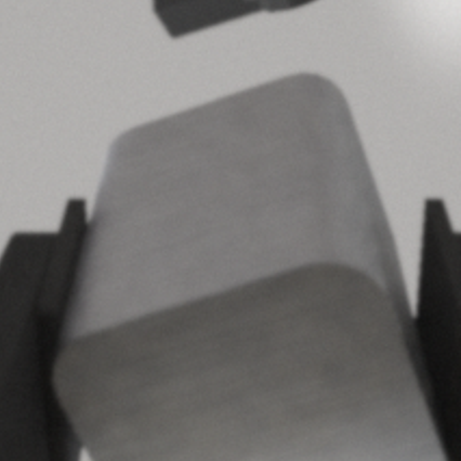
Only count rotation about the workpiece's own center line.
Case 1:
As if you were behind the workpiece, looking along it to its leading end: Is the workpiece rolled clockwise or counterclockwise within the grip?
counterclockwise
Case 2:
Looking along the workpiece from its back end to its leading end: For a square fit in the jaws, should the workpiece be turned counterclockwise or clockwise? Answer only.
clockwise
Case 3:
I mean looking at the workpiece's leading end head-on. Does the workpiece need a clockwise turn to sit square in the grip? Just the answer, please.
no
